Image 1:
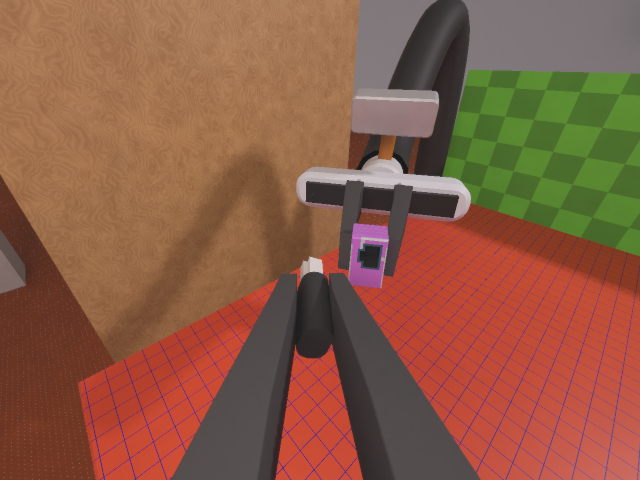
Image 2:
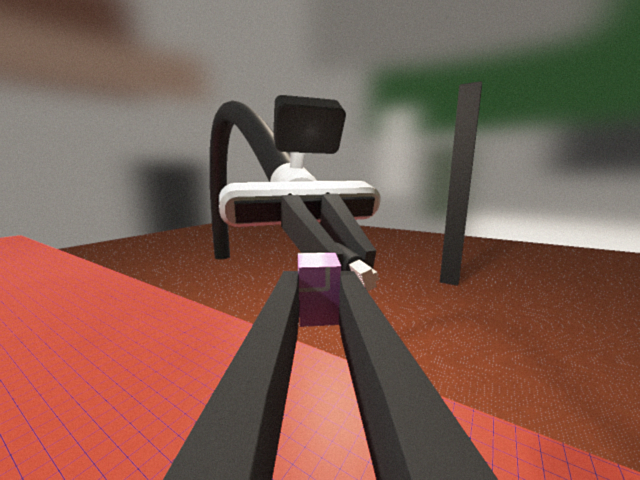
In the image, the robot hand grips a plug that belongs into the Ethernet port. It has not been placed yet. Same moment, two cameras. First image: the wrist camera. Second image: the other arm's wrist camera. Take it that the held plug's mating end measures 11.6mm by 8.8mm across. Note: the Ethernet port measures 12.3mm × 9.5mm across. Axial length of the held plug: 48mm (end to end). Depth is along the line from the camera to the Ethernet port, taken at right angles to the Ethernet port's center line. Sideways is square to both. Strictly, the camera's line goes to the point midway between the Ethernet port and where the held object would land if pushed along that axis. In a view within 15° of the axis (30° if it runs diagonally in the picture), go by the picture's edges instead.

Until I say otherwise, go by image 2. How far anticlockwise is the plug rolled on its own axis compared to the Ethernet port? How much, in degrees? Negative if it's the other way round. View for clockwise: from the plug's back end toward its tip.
-19.0
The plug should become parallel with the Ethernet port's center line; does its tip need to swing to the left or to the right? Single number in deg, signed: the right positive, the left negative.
-12.5
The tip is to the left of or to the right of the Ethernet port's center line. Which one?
right
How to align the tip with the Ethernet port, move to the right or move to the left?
left
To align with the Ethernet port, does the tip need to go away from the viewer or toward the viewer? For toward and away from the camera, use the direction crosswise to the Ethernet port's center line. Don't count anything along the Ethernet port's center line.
toward
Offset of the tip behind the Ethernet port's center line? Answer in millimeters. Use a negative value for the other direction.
+18
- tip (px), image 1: (312, 266)
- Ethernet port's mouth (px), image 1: (371, 256)
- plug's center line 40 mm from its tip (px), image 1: (314, 327)
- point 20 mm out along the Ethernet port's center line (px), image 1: (371, 280)
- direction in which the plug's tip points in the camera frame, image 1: [-0.04, -0.51, 0.86]
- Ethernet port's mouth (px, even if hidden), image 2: (313, 271)
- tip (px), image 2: (369, 280)
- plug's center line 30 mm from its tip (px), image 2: (346, 262)
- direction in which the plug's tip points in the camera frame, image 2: [0.30, 0.24, -0.92]
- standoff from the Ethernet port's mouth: 4 mm
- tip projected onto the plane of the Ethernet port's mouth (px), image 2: (371, 283)
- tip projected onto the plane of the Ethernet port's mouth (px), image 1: (313, 263)
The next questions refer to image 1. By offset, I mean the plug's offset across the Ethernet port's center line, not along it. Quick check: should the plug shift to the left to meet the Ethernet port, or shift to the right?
It should shift to the right.
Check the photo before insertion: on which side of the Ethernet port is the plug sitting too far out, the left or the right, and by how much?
The left, 29 mm
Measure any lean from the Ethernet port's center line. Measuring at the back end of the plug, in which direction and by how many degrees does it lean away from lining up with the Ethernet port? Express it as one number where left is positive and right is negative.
-12.5°
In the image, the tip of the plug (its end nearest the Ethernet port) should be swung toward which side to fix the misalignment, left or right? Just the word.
right
